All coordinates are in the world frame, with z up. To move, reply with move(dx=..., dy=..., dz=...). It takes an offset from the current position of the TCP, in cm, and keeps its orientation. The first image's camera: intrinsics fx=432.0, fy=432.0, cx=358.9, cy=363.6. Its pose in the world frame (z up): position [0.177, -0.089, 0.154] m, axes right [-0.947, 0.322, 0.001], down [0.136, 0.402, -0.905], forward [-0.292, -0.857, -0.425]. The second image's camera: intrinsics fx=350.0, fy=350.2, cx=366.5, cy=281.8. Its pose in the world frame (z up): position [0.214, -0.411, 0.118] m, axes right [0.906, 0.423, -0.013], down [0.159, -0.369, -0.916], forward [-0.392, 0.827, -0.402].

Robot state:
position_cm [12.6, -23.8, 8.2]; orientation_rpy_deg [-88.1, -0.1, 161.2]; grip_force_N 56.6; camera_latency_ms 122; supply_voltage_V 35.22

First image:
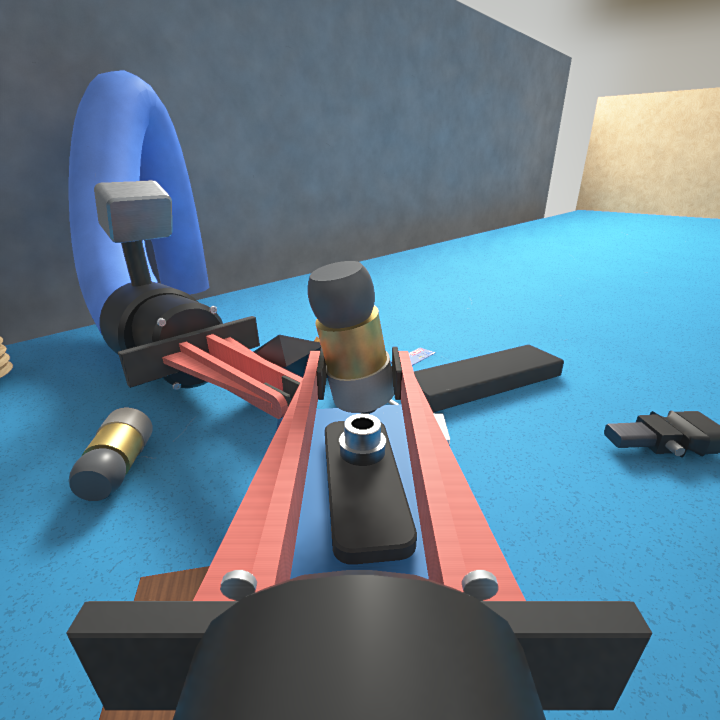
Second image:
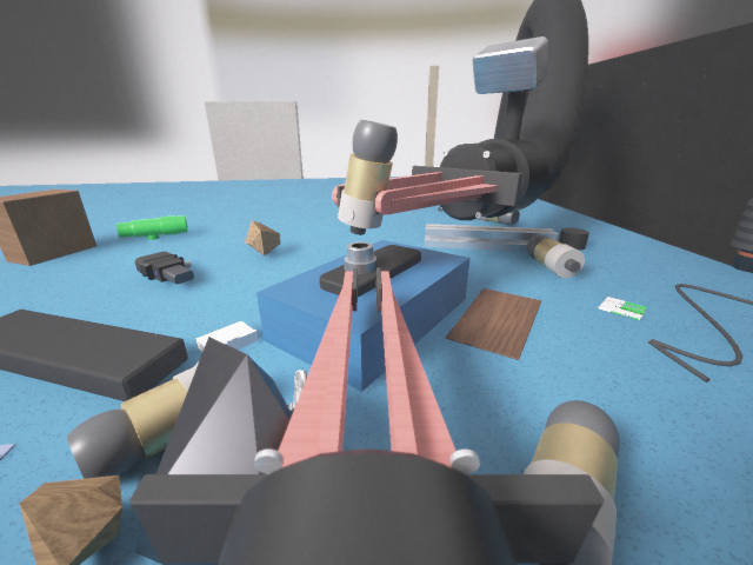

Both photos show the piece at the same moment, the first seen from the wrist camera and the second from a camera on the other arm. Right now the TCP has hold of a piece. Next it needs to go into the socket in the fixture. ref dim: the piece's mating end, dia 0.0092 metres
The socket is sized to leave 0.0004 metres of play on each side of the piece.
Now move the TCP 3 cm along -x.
move(dx=-3.0, dy=0.0, dz=0.0)
